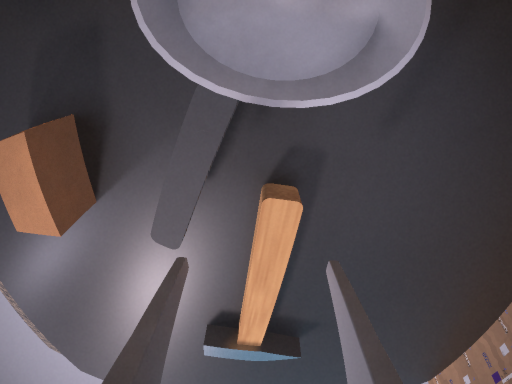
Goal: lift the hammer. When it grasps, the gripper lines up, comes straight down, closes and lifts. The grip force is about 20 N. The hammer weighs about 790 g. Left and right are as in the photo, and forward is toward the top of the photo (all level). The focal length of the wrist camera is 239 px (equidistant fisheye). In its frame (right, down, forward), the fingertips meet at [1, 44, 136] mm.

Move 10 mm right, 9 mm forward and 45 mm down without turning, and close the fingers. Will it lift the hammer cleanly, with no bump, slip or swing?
No

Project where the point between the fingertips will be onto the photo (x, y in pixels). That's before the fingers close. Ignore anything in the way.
[273, 213]

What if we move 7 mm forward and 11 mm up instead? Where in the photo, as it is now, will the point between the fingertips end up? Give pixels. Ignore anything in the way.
[257, 270]

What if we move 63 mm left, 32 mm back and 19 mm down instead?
[175, 274]

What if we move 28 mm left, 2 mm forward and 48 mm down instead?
[221, 218]

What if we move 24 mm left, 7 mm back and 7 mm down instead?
[220, 265]
